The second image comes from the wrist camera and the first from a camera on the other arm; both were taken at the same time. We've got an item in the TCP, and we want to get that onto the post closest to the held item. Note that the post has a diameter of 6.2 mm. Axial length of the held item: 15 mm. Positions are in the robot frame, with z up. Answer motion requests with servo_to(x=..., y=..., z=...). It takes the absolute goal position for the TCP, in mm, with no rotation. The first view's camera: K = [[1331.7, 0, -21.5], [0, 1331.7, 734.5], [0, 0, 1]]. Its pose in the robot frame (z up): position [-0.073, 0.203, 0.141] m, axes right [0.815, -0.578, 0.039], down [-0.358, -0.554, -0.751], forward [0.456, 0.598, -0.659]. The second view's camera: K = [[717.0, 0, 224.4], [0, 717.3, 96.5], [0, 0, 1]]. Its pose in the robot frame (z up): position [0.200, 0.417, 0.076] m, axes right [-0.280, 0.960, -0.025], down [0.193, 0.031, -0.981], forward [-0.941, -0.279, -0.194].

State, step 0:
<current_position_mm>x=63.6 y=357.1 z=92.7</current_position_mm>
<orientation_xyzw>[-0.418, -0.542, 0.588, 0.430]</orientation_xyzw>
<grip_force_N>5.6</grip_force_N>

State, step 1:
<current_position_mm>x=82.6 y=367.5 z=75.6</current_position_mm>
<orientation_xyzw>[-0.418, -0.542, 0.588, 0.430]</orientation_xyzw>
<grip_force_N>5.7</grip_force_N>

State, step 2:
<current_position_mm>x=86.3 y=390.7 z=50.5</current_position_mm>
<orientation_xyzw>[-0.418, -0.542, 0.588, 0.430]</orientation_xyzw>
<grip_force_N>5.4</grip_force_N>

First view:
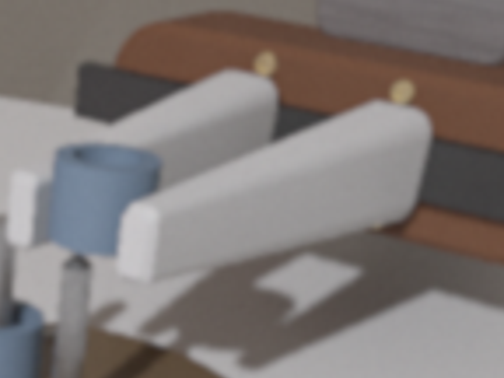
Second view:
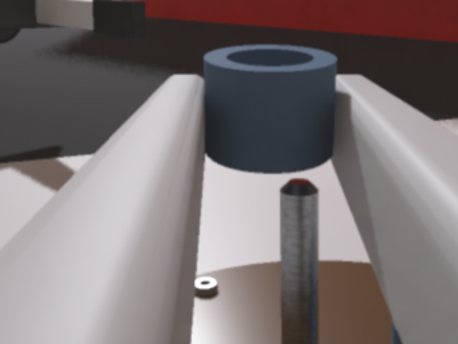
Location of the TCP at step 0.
x=63.6 y=357.1 z=92.7
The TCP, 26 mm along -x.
servo_to(x=60.3, y=390.7, z=50.5)
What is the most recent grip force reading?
5.4 N
